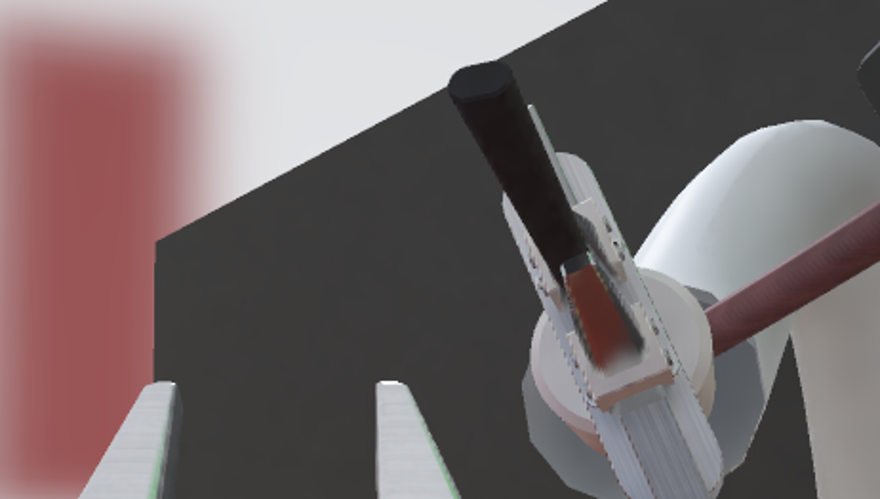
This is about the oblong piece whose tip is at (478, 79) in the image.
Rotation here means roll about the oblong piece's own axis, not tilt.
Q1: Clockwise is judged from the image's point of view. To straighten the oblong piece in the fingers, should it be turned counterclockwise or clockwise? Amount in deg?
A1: Counterclockwise, 20.5°
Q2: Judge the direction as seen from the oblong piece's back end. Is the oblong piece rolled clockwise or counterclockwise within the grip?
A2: Counterclockwise
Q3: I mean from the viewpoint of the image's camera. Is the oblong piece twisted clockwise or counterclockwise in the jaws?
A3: Clockwise
